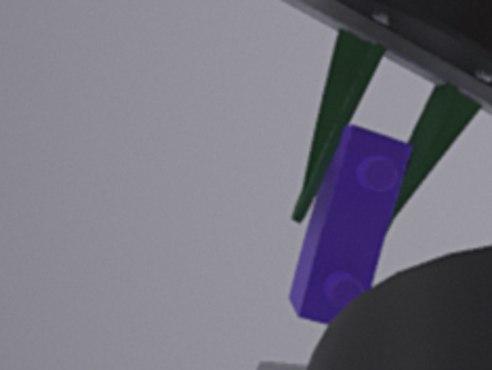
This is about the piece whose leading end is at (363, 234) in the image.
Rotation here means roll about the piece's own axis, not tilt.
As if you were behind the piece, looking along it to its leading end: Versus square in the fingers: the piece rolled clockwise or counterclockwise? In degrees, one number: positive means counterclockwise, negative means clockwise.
-8
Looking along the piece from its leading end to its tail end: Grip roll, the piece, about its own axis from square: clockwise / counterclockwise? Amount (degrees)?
Counterclockwise, 8 degrees
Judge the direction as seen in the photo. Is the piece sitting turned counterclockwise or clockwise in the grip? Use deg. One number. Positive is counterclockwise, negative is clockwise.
8
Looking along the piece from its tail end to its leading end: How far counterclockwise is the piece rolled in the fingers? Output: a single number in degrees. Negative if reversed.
-8
